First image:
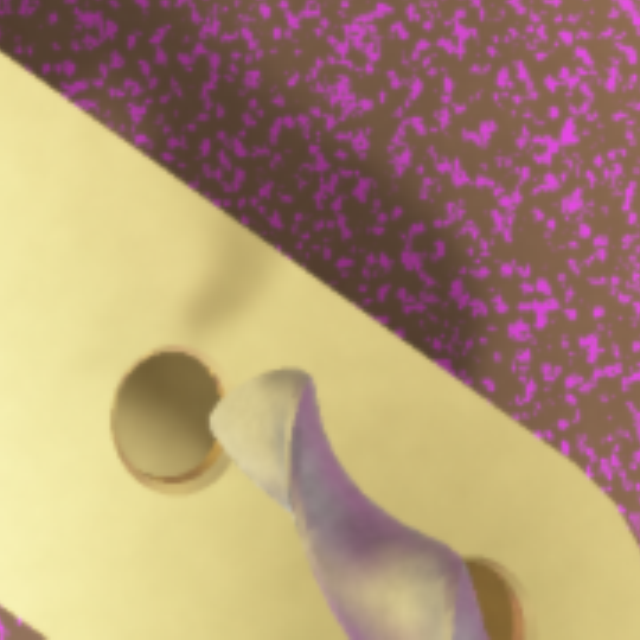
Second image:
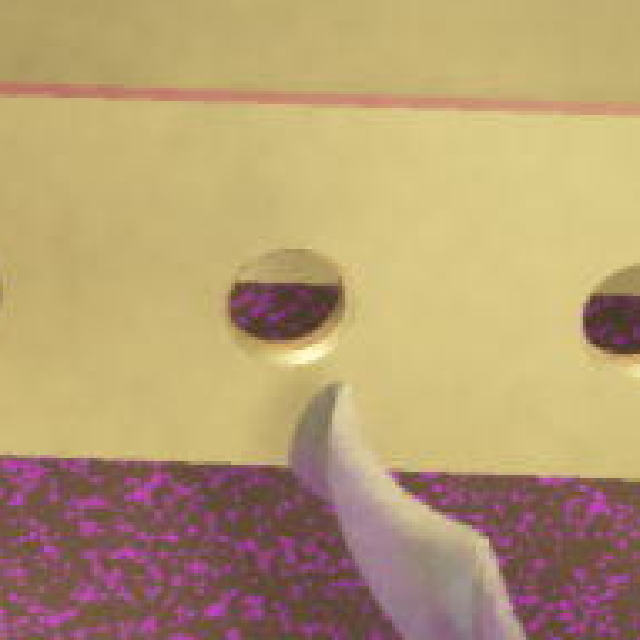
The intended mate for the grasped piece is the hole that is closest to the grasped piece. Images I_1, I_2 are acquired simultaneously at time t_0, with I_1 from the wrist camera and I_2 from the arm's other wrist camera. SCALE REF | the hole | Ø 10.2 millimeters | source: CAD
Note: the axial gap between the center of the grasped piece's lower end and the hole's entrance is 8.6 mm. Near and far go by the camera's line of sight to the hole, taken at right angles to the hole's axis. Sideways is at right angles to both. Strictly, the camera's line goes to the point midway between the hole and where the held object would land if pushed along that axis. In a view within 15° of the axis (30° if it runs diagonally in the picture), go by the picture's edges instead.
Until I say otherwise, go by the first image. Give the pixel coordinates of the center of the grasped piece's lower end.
(260, 402)
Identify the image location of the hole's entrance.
(176, 420)
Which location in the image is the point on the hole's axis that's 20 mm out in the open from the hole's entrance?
(313, 521)
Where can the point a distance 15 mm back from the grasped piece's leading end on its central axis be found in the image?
(346, 518)
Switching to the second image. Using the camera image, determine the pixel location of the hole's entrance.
(290, 307)
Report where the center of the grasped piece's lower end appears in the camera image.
(320, 429)
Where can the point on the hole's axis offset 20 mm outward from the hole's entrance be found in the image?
(387, 488)
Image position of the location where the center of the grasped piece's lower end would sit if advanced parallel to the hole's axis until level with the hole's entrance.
(283, 356)
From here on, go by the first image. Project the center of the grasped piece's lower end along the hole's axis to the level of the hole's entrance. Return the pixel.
(205, 366)
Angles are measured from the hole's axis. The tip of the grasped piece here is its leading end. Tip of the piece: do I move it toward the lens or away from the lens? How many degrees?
Toward the lens, 1.5°
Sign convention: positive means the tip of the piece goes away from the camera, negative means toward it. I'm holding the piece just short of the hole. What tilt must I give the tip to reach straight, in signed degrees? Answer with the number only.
-1.5
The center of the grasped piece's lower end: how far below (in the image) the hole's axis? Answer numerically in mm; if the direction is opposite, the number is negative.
-4.8
